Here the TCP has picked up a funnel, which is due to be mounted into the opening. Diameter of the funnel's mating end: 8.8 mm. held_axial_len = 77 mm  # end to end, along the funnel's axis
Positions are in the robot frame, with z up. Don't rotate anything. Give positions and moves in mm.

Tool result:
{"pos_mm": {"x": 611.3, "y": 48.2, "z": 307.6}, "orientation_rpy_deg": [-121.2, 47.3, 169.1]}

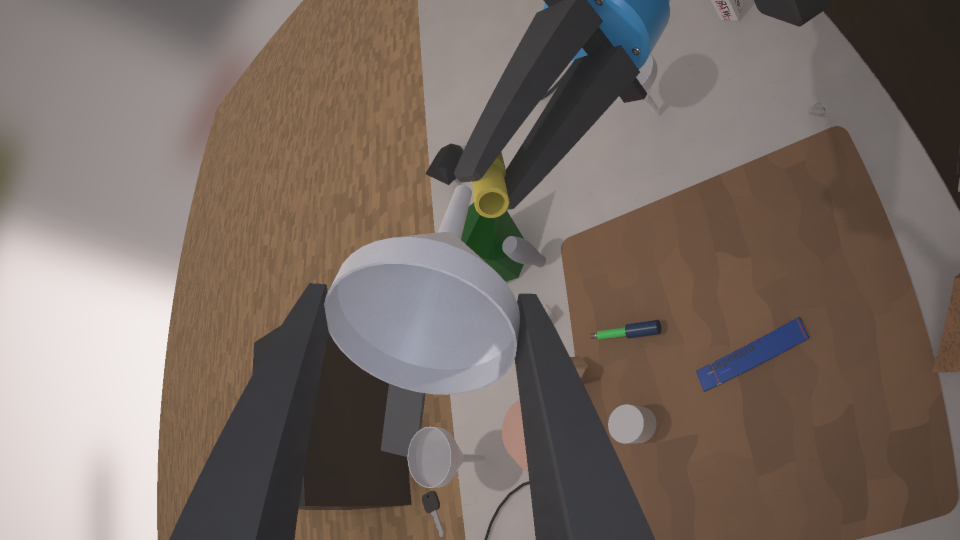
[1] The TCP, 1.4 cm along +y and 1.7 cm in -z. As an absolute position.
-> {"x": 611.3, "y": 62.2, "z": 290.6}
